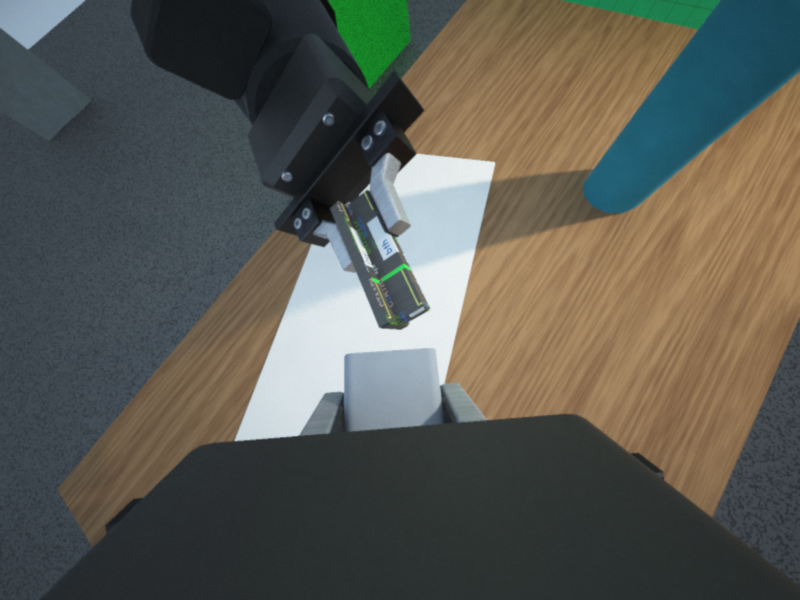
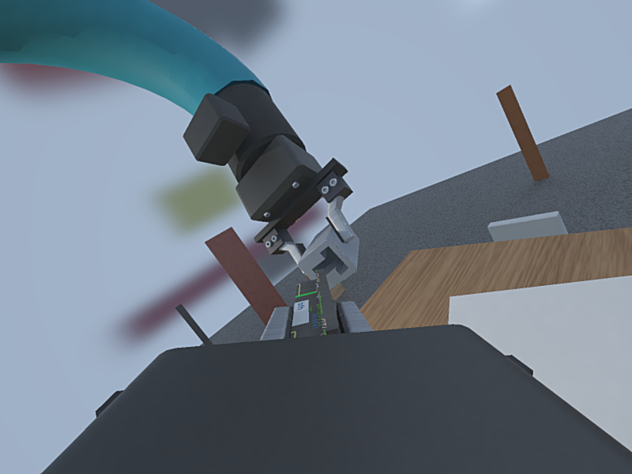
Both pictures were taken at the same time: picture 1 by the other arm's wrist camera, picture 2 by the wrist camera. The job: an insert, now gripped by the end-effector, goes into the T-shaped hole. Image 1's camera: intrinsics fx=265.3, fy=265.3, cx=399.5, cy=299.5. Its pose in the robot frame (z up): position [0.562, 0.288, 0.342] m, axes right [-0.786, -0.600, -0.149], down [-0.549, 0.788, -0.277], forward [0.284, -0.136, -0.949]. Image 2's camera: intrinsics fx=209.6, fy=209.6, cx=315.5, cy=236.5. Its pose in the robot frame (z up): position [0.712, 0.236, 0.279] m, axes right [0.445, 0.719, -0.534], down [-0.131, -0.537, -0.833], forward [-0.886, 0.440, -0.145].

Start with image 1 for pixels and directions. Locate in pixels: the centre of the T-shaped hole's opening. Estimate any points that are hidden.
(387, 356)
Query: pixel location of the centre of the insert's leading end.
(409, 320)
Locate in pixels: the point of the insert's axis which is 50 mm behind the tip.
(366, 227)
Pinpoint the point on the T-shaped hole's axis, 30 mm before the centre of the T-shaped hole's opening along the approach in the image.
(383, 286)
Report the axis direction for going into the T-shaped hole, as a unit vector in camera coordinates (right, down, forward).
[0.07, 0.94, -0.33]
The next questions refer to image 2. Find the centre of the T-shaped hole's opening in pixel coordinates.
(327, 266)
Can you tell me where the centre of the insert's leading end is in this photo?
(313, 285)
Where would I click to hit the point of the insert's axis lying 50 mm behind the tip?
(316, 331)
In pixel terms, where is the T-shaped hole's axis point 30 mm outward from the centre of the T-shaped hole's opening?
(318, 291)
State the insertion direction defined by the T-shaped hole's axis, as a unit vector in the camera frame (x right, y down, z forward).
[0.22, -0.34, 0.91]
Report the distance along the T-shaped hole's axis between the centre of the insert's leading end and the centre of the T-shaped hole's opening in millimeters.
14 mm
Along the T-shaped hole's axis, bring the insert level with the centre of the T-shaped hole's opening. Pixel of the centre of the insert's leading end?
(317, 274)
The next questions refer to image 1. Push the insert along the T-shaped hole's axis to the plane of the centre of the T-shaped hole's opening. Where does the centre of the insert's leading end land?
(412, 354)
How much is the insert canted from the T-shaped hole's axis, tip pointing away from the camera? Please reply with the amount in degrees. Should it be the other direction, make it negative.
-1
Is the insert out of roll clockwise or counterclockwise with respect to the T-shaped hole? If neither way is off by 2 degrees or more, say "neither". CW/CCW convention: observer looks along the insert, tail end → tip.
Clockwise
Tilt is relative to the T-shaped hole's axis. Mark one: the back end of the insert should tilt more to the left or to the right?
right
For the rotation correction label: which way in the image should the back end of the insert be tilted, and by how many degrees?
Right, 19°
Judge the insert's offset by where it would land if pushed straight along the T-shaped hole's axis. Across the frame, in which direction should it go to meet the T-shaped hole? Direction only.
left
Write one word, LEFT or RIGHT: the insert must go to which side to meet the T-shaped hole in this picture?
LEFT
